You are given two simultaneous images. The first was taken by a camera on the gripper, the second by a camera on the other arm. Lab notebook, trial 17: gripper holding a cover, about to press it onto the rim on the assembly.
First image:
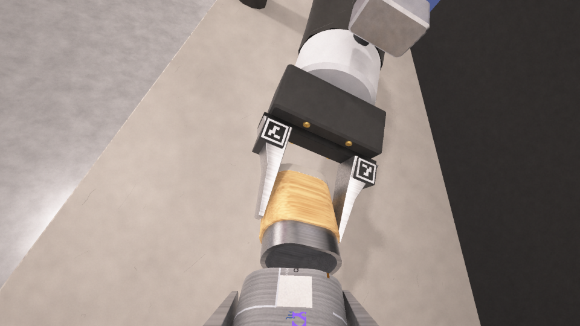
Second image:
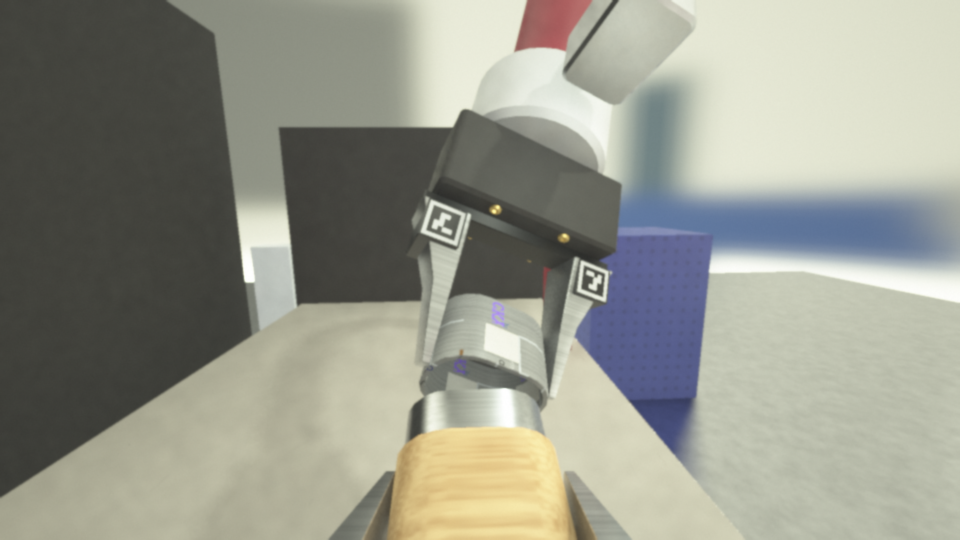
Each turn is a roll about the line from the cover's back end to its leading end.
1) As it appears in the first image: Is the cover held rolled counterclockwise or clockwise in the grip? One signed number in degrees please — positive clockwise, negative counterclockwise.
-3

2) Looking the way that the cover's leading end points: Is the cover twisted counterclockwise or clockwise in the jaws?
Counterclockwise

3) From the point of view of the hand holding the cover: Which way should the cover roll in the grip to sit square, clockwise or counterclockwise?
Clockwise
